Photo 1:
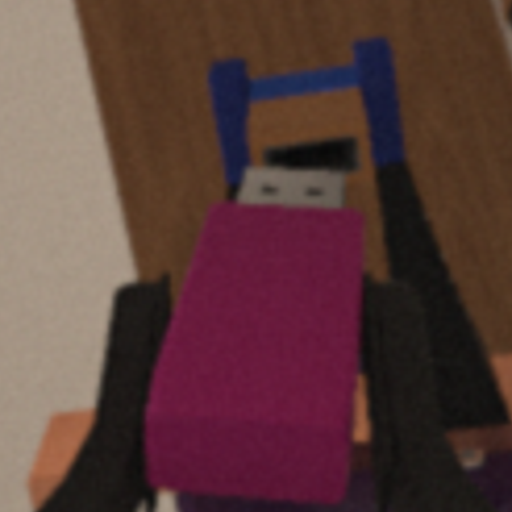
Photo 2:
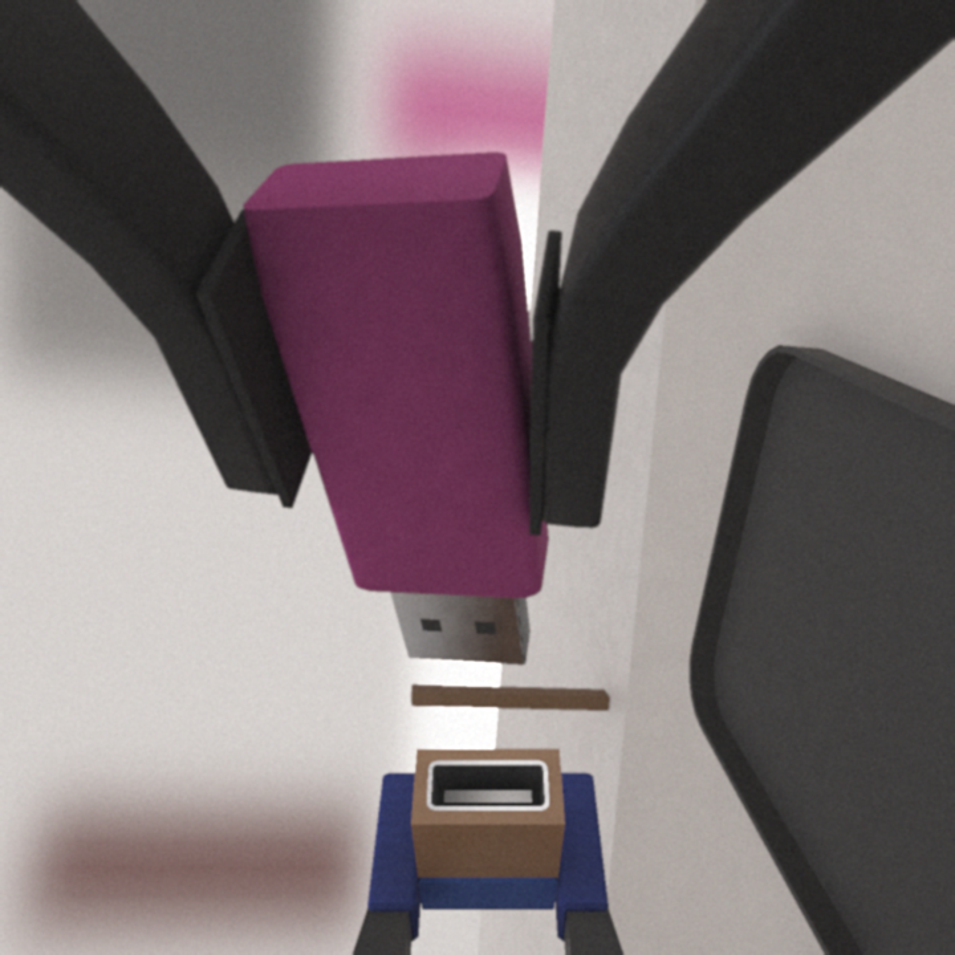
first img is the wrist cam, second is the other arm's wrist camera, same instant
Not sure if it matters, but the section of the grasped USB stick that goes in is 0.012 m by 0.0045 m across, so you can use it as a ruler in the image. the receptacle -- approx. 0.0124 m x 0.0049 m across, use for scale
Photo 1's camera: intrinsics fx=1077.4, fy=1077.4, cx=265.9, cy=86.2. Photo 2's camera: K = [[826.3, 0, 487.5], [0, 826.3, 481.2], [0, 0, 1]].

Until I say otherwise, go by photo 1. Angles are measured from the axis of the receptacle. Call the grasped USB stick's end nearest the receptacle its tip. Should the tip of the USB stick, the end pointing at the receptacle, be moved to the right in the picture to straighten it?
No
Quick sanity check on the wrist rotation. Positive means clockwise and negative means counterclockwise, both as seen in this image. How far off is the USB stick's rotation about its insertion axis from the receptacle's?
8.8°
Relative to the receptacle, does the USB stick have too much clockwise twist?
Yes.
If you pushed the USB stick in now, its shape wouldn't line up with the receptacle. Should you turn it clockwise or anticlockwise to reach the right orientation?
Turn it anticlockwise.
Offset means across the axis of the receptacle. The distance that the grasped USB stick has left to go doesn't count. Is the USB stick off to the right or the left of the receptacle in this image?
The left
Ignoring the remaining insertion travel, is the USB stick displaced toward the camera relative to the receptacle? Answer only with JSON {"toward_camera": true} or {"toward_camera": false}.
{"toward_camera": true}
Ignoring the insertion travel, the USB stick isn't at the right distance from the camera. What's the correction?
Move it farther from the camera.
